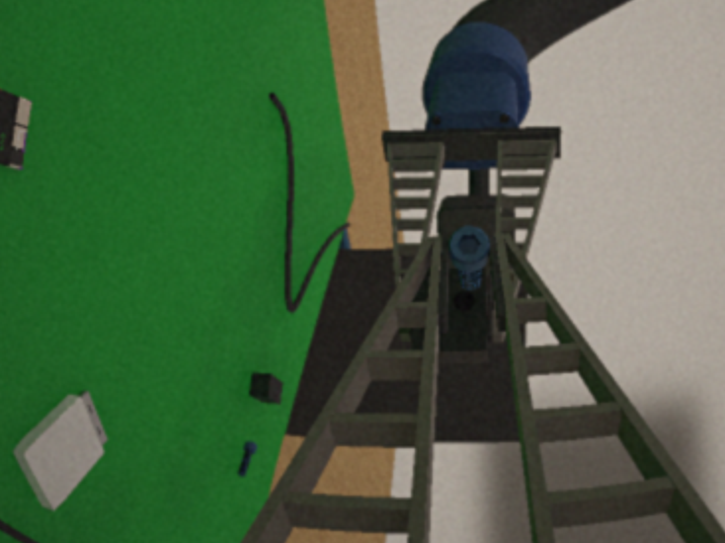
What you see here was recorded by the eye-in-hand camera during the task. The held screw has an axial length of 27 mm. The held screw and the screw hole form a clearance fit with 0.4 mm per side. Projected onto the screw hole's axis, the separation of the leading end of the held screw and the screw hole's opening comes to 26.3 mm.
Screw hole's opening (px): (464, 300)
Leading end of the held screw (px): (470, 280)
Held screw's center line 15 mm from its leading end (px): (469, 262)
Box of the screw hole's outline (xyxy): [453, 290, 474, 311]
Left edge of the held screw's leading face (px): (459, 282)
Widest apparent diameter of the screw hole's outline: 22 px
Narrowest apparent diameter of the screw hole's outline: 20 px
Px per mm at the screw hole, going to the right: 3.2
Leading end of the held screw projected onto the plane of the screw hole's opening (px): (475, 309)

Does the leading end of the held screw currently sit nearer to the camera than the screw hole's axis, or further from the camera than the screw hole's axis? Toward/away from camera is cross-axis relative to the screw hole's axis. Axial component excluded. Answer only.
Nearer

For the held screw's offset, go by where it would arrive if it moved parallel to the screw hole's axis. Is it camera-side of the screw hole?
Yes.

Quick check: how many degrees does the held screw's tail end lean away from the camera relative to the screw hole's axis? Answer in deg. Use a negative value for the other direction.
-4

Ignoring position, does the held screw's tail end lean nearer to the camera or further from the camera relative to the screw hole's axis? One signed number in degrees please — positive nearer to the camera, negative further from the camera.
4

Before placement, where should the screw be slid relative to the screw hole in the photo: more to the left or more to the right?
It should be slid more to the left.

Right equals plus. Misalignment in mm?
2.9 mm
